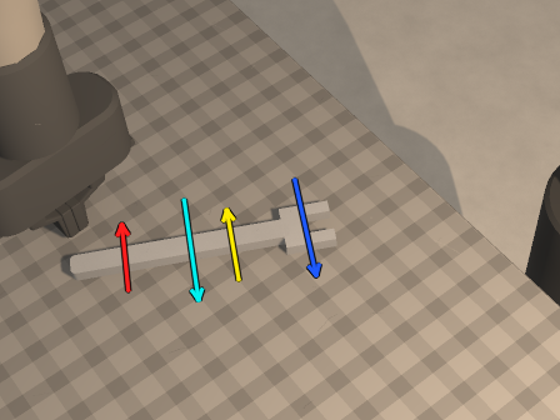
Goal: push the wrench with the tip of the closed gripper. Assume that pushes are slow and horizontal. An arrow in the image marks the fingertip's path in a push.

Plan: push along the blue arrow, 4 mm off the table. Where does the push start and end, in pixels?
From (294, 179) to (316, 275)

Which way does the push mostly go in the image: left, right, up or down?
down

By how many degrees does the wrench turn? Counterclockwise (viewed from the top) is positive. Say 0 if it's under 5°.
-35
